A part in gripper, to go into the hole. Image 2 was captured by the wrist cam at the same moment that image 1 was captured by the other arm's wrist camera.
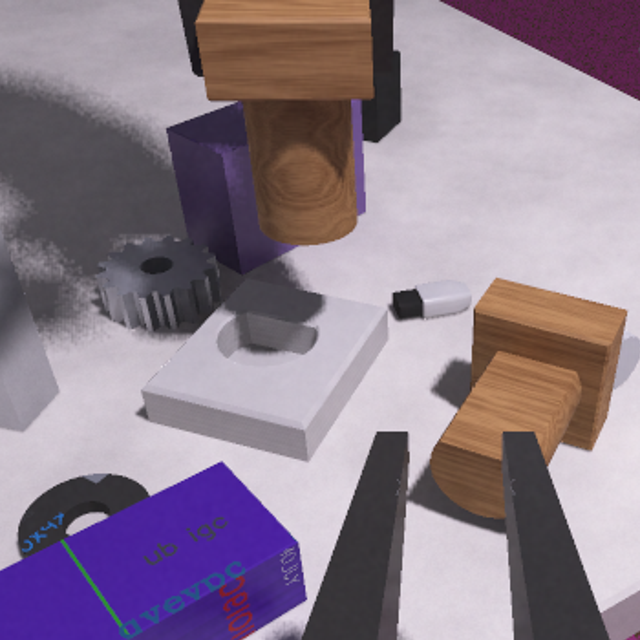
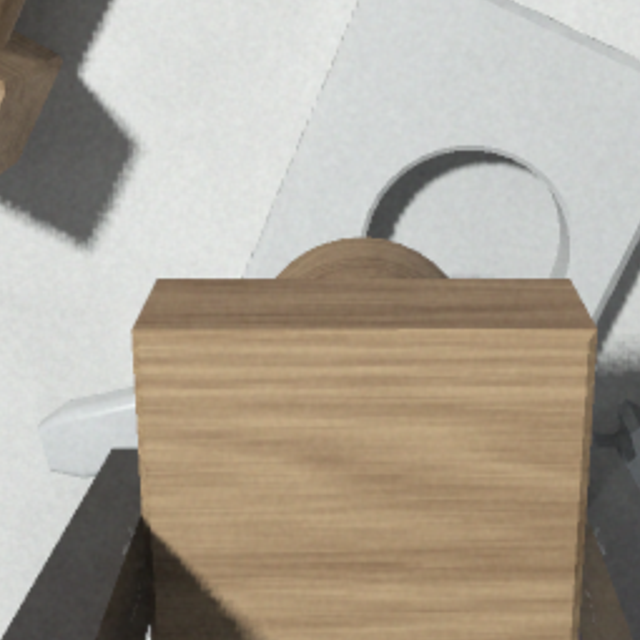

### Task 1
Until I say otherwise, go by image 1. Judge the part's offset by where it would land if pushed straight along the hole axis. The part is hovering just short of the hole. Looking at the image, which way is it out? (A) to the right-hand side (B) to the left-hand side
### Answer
A
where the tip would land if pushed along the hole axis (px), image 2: (360, 278)
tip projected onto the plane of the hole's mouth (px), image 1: (318, 326)
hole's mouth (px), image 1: (267, 334)
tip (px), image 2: (361, 346)
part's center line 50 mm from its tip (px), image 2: (363, 467)
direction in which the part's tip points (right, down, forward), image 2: [-0.01, -0.37, 0.93]
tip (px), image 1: (308, 221)
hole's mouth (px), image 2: (467, 255)
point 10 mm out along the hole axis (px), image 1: (263, 312)

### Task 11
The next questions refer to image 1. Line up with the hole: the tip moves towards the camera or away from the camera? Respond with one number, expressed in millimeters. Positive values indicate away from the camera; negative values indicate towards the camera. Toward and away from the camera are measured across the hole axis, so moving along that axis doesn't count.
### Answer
-2.2

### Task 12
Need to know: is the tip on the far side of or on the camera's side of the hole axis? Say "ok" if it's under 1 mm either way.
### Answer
far side
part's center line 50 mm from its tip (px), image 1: (294, 73)
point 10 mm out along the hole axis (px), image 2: (471, 268)

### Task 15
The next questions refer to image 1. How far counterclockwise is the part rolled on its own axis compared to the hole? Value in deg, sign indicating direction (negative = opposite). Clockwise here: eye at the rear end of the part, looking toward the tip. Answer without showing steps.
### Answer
24

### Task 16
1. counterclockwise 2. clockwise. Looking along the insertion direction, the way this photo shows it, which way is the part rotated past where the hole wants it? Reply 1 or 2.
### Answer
1
